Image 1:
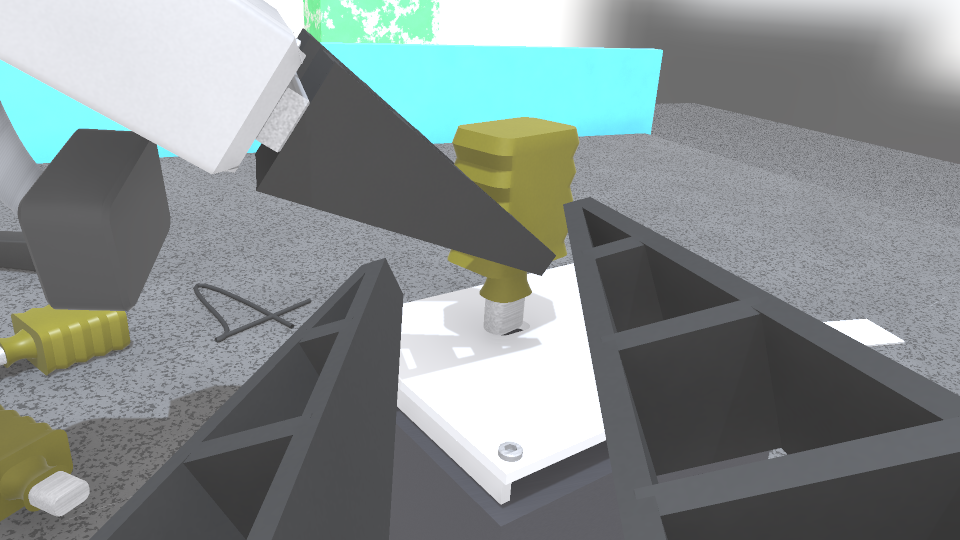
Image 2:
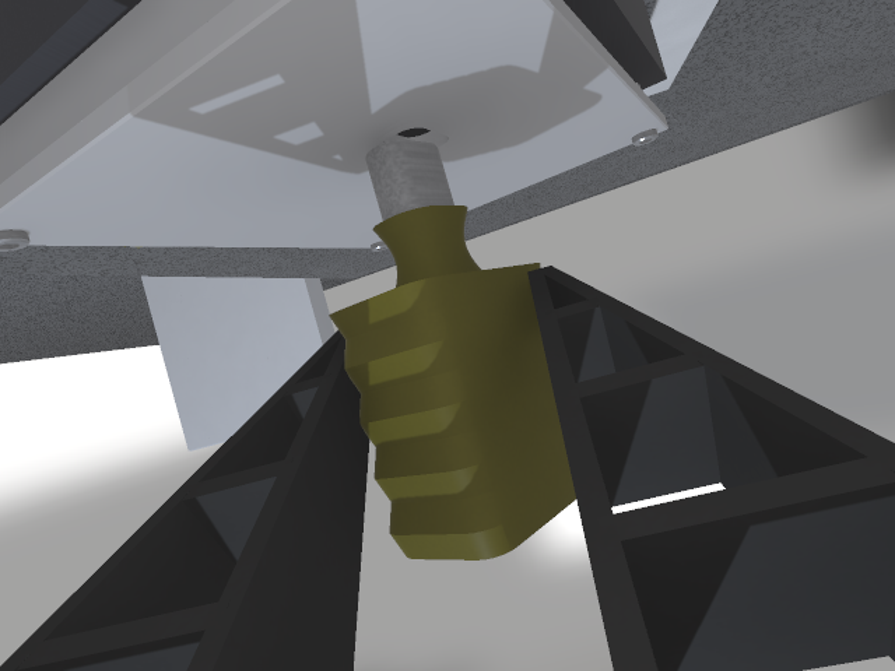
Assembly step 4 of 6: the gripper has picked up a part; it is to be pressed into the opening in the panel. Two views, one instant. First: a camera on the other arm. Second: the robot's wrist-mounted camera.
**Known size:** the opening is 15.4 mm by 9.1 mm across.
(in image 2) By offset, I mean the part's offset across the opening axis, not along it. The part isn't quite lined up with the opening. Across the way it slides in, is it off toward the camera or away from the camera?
toward
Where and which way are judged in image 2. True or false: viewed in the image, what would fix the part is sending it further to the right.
True
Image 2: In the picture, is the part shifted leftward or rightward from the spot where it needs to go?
It's shifted leftward.
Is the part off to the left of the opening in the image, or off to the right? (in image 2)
It's off to the left.
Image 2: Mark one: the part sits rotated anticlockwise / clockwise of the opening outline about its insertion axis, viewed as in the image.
anticlockwise
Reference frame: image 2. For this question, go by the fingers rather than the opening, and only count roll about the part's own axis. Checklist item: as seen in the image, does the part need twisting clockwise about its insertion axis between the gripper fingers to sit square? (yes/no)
Yes
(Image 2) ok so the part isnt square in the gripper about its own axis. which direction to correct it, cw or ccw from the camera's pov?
cw
